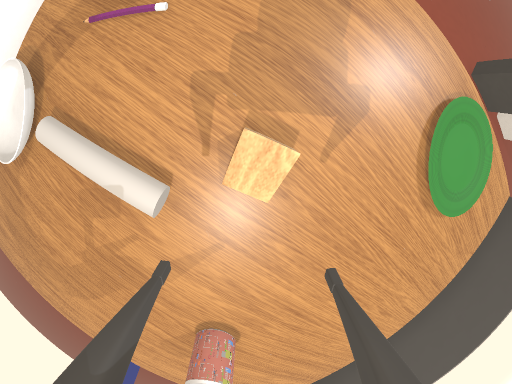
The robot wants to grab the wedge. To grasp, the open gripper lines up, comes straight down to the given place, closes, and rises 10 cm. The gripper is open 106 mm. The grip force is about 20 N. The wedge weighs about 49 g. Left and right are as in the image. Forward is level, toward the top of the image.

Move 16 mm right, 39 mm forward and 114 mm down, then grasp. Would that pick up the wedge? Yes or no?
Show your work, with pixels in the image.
Open fingertips: (216, 171) and (313, 176)
Their height above the table: 6 mm
Way in: clear.
The fingers overlap it by 18 mm from their tips.
Width at the pads: 58 mm
Once gripped, the pads press on it about 10° from head-on.
Weight: about 49 g
Center of mass: (261, 160), 15 mm horizontally from the middle of where it's gripped
The pads can hold that.
Answer: Yes
